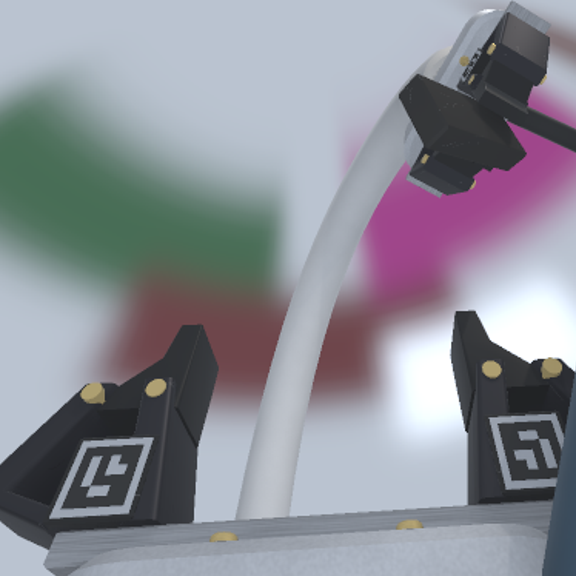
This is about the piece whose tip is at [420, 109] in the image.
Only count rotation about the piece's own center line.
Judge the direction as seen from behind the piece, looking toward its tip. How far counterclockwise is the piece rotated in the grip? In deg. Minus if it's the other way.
18
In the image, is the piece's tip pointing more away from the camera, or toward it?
Toward
